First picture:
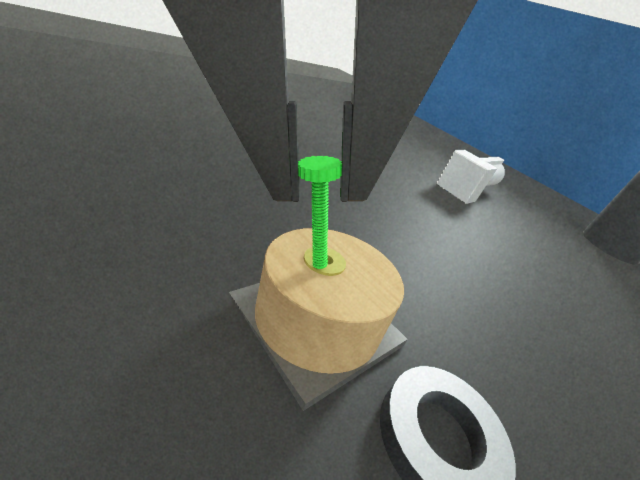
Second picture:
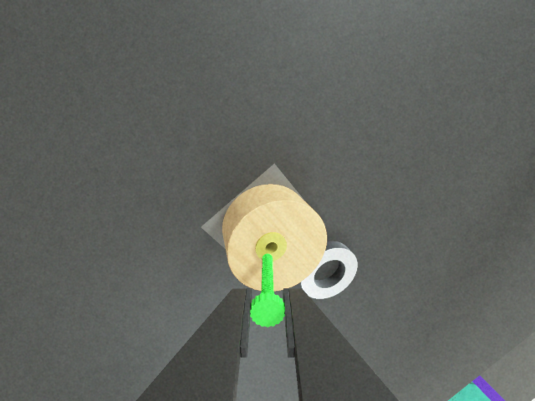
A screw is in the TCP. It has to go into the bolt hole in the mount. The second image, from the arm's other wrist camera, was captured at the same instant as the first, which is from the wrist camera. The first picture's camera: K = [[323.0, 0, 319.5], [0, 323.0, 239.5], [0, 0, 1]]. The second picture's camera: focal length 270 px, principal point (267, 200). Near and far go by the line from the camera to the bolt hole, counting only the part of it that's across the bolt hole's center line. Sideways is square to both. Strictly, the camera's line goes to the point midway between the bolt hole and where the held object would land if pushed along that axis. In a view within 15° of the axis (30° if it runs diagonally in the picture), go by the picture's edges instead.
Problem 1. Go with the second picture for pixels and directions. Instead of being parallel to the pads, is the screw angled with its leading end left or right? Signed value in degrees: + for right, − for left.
0

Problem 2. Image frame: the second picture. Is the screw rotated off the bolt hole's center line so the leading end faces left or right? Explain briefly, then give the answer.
Leading end at (267, 257)
30 mm back along its center line: (267, 294)
If it were straight, that would be at (283, 294)
The difference has a component of 14.8 px left
At about 2.24 px/mm, that's 14.8 / 2.24 = 6.6 mm
Its tail end leans asin(6.6 / 30) = 13° that way, so its leading end points right
Answer: right

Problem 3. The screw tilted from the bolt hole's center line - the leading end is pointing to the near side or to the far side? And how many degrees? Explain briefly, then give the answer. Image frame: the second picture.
Leading end at (267, 257)
30 mm back along its center line: (267, 294)
If it were straight, that would be at (283, 294)
The difference has a component of 5.3 px to the near side
At about 1.71 px/mm, that's 5.3 / 1.71 = 3.1 mm
Its tail end leans asin(3.1 / 30) = 6° that way, so its leading end points to the far side
Answer: 6 degrees to the far side

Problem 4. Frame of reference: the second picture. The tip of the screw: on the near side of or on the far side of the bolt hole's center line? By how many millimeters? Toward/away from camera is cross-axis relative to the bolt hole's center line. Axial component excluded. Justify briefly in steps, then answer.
The second picture: leading end at (267, 257), bolt hole at (271, 247)
The first picture: leading end at (319, 264), bolt hole at (325, 259)
Let g be the gap along the axis, d the offset away from the second picture's camera, and s the offset to the right in the second picture
s ≈ -4.4 mm
In the second picture it looks 3.9 mm out along the axis: 0.56 g + 0.83 d + 0.02 s = 3.9
In the first picture it looks -2.8 mm out along the axis: 0.82 g - 0.48 d + 0.31 s = -2.8
Solving: g = 0.8 mm, d = 4.3 mm
Answer: 4.3 mm to the far side

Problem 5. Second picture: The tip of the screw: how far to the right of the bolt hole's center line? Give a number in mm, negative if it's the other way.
-4.4

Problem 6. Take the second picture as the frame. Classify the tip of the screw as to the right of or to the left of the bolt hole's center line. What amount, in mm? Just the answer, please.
4.4 mm left

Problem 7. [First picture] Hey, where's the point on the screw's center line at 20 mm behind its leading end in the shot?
(319, 220)

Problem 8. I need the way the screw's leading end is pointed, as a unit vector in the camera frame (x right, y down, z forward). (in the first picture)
[0.00, 0.85, 0.53]

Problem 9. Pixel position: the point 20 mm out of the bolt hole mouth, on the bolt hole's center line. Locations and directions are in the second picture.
(282, 268)

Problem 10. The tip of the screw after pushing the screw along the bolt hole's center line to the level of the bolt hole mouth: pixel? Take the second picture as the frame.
(267, 257)

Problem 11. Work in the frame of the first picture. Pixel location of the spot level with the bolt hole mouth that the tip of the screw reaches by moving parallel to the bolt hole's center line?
(319, 266)
